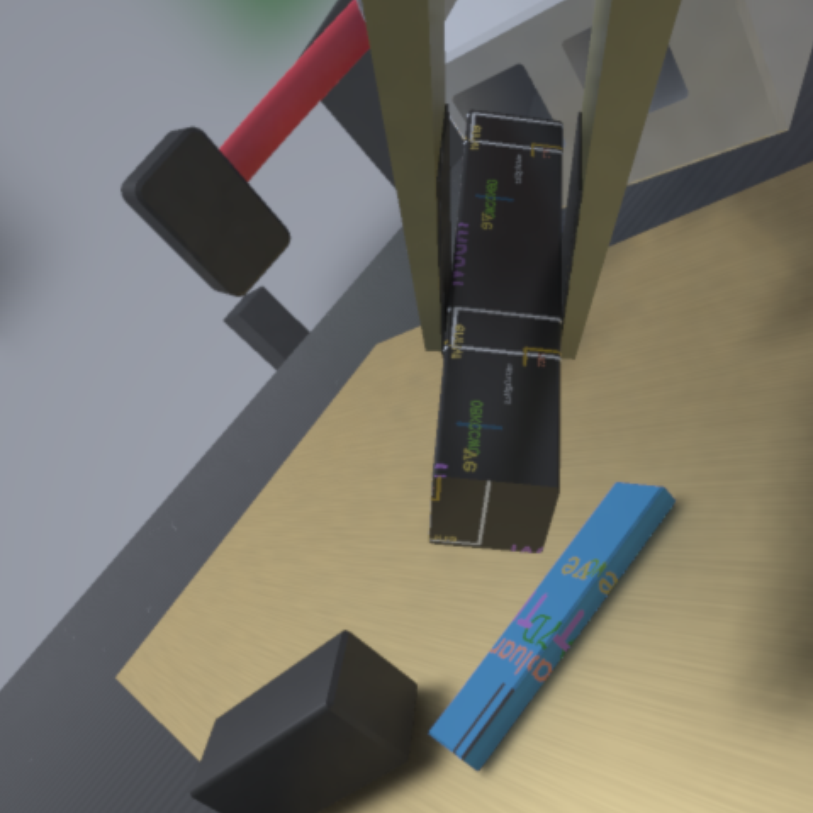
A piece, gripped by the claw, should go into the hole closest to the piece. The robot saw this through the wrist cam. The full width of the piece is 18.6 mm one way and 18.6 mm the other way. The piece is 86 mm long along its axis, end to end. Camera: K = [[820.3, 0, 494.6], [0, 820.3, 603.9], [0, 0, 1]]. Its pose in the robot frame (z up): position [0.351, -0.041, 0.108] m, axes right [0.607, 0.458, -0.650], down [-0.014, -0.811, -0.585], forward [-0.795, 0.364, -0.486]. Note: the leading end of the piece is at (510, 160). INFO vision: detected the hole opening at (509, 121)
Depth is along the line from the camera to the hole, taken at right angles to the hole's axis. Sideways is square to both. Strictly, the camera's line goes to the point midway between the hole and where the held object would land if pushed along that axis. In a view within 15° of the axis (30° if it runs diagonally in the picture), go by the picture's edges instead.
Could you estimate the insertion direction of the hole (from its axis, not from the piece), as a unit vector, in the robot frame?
[-0.09, 0.99, 0.12]
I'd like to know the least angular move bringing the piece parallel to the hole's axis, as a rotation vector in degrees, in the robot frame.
[-9, 1, -14]
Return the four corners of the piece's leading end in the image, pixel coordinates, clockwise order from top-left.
(467, 108), (564, 121), (548, 207), (461, 196)
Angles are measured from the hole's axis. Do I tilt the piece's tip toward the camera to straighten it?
Yes.
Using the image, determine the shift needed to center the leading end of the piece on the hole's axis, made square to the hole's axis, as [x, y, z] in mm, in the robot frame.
[-6.0, -0.7, 1.5]
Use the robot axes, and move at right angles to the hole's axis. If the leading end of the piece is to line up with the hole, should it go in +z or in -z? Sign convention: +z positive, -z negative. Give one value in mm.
1.5
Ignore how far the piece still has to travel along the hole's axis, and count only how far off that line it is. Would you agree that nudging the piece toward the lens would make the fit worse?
Yes
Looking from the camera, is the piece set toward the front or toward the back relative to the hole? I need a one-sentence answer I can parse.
It is set toward the front.
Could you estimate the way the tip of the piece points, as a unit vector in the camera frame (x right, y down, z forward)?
[0.04, -0.89, 0.46]
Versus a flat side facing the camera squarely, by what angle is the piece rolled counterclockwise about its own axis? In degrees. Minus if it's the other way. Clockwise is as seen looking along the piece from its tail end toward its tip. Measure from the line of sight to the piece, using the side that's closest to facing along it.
-3.7
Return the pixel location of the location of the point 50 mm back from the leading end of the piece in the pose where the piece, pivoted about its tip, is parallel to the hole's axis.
(422, 347)
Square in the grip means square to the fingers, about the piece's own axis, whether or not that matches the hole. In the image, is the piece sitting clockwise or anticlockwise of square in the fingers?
clockwise
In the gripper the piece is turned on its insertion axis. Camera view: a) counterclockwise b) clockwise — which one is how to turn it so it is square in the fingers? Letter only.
a
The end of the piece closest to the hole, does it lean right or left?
It leans left.
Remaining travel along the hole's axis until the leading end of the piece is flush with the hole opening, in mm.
15.2 mm
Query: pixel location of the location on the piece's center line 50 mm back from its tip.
(500, 344)
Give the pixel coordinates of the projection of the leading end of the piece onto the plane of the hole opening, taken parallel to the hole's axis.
(533, 111)
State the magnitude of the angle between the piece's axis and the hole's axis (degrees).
16.8 degrees
